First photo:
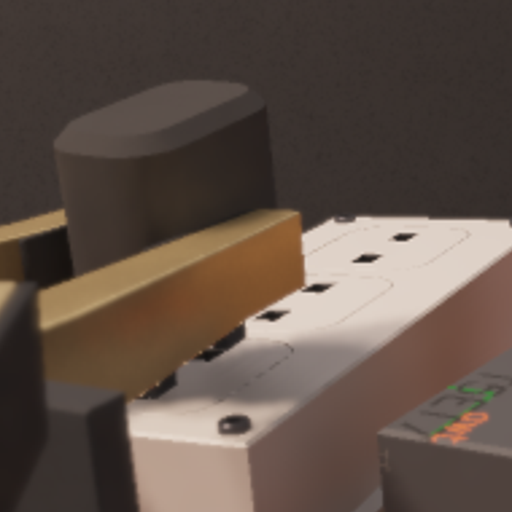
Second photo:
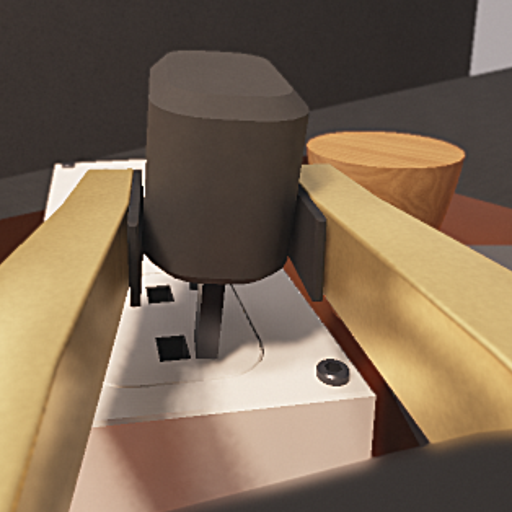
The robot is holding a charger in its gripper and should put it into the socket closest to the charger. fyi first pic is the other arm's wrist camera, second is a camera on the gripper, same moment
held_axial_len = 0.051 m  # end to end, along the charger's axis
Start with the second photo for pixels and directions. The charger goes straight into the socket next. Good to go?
No. Swing the charger's top 4 deg left and 6 deg to the far side, pivoting on its tip. Twist it 6 deg counterclockwise, as seen from its top. Shift the charger 7.5 mm left and 3.1 mm to the far side. Then push it straight in.
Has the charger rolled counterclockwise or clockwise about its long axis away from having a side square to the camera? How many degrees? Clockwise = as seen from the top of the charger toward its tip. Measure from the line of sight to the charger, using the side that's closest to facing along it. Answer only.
7 deg counterclockwise
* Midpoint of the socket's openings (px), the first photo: [178, 371]
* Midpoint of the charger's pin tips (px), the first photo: [195, 367]
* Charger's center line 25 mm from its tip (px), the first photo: [179, 244]
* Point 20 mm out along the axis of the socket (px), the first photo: [166, 273]
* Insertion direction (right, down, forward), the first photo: [0.08, 0.97, 0.23]
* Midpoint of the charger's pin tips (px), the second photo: [201, 313]
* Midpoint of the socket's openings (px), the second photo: [165, 318]
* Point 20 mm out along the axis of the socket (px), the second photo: [163, 231]
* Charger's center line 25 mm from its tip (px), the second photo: [211, 204]
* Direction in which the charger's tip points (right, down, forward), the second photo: [-0.06, 0.94, 0.35]
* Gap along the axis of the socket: 2.8 mm
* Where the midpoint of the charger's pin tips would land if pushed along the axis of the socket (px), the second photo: [201, 326]
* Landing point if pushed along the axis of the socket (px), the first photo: [196, 381]
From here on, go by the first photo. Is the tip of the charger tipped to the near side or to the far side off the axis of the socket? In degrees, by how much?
7 deg to the far side
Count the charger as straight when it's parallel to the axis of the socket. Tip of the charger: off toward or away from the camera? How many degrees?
Away, 7°
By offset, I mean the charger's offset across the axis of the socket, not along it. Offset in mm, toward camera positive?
7.3 mm
